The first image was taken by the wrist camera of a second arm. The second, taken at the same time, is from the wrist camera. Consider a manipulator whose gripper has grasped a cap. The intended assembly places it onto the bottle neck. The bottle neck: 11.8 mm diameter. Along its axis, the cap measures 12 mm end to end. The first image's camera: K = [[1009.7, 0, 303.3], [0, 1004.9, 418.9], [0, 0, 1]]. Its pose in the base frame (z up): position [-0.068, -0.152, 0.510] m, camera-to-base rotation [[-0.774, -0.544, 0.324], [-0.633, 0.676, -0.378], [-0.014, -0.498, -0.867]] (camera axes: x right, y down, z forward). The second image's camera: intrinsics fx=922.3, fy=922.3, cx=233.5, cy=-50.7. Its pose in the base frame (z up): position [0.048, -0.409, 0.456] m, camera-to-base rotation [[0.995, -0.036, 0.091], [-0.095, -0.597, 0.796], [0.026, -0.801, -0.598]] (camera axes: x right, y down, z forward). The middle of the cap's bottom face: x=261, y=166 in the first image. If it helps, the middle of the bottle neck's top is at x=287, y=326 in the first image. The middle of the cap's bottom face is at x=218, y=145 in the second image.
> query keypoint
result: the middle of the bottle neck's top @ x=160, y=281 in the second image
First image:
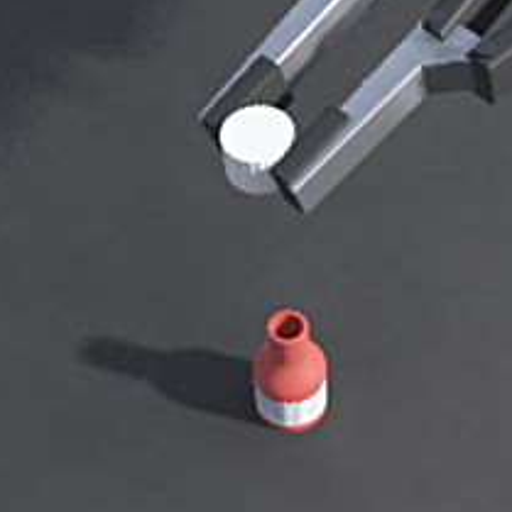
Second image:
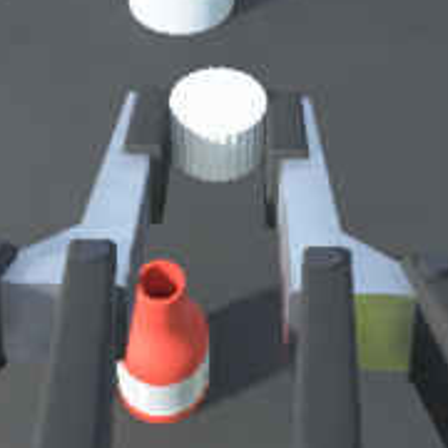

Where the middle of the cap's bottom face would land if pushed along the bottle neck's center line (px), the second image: x=214, y=302
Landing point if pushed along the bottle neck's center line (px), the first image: x=270, y=292
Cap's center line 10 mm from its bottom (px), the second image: x=218, y=108
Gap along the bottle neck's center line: 53.7 mm
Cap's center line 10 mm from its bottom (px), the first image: x=258, y=139
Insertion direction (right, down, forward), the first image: [0.01, 0.50, 0.87]

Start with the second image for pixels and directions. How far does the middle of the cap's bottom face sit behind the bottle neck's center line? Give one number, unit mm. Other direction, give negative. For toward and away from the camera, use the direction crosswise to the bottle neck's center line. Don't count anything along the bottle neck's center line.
-5.8

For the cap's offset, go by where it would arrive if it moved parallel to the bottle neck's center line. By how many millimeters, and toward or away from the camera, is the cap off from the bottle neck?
5.8 mm toward the camera.

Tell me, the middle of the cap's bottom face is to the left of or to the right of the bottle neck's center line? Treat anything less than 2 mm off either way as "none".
Right

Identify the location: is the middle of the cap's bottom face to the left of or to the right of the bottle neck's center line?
Right
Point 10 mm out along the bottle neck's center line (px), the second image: x=159, y=256

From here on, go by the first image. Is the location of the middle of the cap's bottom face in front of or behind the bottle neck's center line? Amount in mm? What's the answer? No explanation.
Behind, 13.0 mm

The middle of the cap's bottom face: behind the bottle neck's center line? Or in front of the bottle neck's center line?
Behind
